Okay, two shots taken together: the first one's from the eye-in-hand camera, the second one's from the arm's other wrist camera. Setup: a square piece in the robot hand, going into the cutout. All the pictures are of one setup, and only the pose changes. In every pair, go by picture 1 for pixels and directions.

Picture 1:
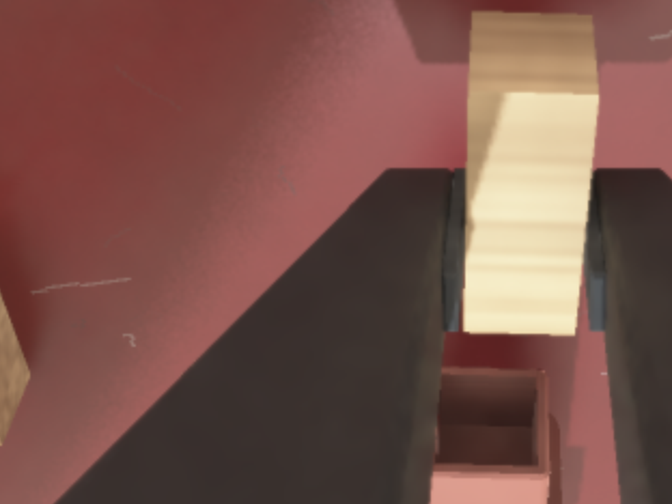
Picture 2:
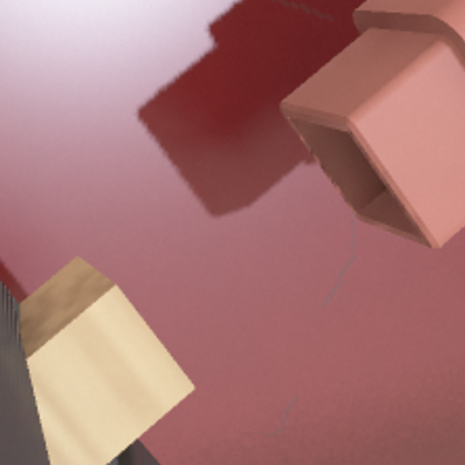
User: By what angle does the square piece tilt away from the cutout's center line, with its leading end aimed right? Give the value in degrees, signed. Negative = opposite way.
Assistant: 0

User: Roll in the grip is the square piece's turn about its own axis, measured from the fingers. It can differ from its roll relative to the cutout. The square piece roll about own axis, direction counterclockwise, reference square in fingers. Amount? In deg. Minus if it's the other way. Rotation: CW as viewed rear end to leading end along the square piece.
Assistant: 0

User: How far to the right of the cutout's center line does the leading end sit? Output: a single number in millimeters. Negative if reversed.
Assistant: 3
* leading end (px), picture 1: (519, 288)
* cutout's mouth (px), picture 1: (487, 418)

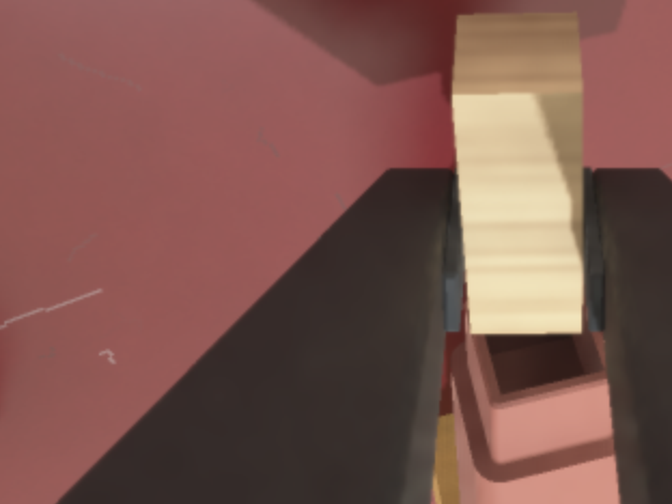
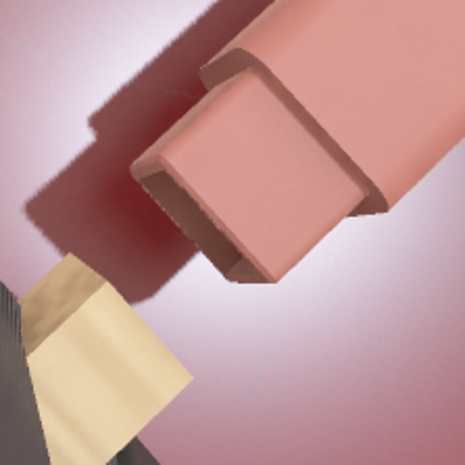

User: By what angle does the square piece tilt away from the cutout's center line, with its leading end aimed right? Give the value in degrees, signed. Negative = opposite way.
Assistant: 1

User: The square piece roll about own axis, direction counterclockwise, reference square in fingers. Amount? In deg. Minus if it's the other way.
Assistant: 0

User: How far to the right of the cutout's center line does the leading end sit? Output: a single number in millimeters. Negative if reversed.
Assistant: -1
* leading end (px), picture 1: (526, 288)
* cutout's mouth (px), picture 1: (539, 337)

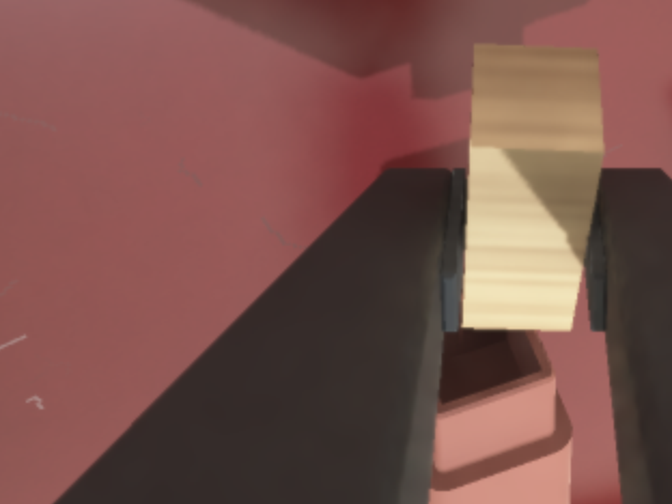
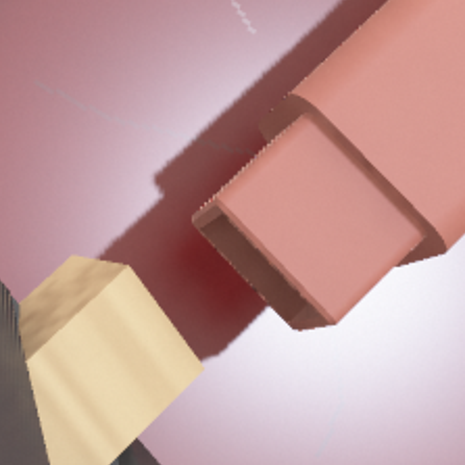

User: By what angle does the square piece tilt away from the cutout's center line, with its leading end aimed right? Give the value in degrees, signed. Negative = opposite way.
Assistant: -3

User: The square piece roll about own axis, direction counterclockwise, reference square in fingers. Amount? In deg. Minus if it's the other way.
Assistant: 0

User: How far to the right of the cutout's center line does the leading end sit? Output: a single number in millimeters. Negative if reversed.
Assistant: 5
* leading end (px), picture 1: (516, 279)
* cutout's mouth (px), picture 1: (475, 343)

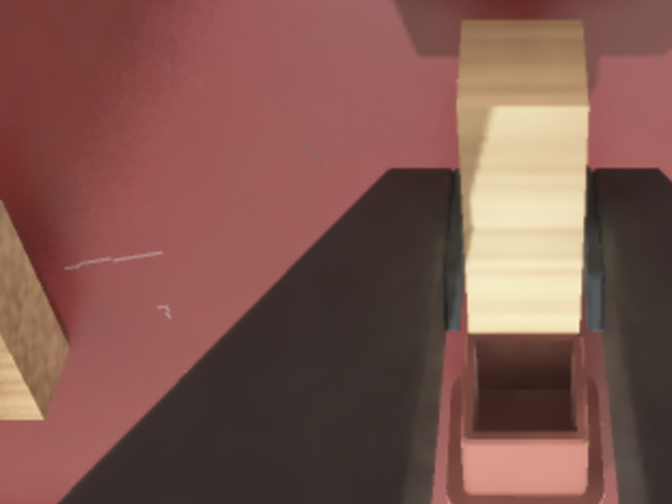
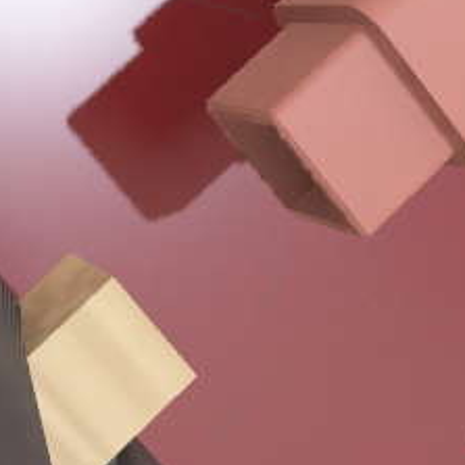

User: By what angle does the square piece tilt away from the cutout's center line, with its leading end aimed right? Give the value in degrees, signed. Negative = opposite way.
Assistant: 0

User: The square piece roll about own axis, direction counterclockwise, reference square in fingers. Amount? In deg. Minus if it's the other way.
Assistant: 0

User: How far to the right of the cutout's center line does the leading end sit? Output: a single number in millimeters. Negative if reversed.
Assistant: 0
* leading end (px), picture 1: (523, 286)
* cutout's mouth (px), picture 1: (524, 384)

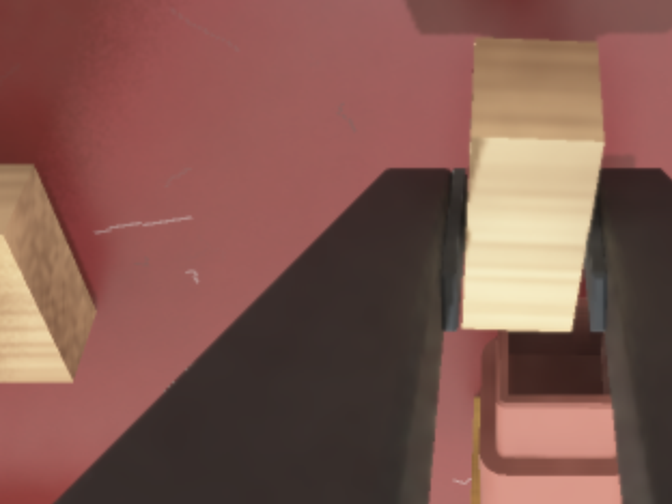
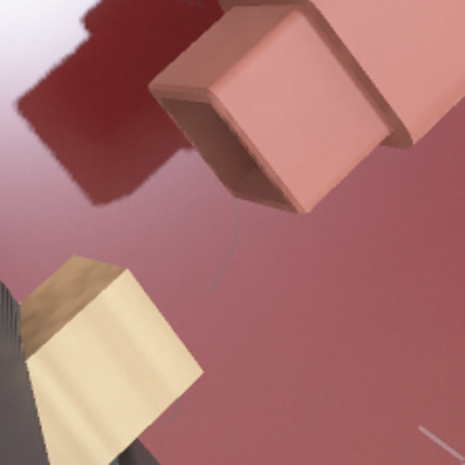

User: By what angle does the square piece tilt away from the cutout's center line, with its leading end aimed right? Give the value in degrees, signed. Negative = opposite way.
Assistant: -3

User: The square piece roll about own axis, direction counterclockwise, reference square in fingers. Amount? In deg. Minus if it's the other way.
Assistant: 0

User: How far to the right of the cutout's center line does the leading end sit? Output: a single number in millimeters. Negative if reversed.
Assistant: -5
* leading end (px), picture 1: (516, 281)
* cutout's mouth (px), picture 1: (558, 349)
